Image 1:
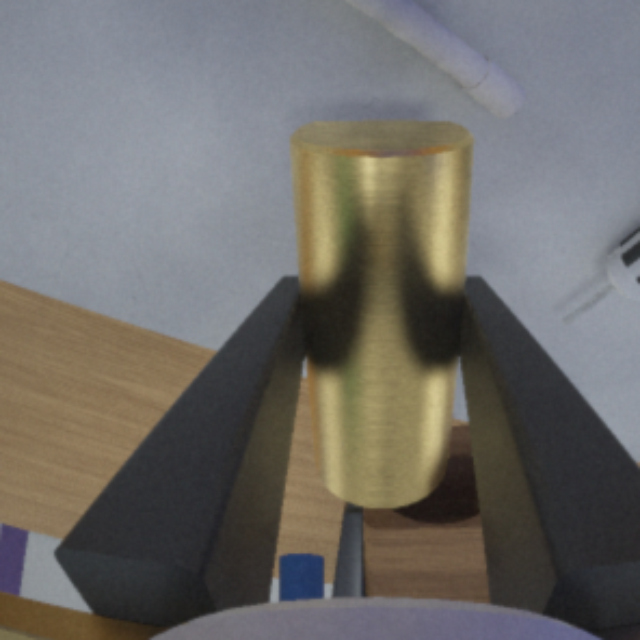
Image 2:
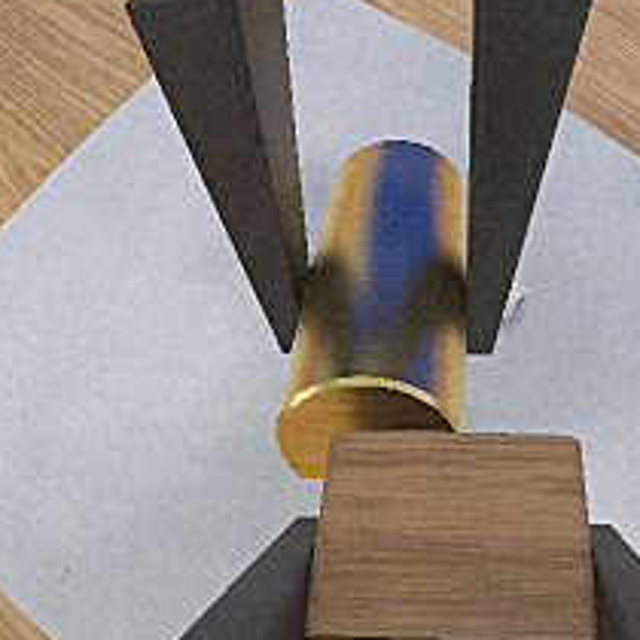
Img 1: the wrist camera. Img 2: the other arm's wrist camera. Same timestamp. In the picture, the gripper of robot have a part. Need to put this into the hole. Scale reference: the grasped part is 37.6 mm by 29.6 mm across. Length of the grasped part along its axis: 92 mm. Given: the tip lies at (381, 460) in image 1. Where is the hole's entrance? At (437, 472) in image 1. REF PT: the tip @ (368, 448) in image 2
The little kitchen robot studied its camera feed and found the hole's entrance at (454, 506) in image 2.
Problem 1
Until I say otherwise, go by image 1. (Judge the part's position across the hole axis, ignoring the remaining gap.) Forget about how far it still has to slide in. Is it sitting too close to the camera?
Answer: Yes

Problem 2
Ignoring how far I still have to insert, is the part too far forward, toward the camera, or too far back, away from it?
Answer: It's too far forward.

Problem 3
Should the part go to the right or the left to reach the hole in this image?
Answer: The right

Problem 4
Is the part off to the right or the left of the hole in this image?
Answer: The left

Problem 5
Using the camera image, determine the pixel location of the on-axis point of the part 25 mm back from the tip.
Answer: (381, 392)

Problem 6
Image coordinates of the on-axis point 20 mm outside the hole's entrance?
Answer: (441, 424)

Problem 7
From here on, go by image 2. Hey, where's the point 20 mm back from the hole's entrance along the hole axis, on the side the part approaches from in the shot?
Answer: (455, 428)

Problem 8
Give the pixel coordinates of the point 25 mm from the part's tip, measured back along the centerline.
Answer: (378, 360)

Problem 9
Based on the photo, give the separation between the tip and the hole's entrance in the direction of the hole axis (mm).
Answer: 10

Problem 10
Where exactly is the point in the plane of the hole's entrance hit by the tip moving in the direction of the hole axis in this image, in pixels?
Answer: (364, 489)

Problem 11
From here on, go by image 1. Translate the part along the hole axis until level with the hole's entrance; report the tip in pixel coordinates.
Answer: (381, 483)
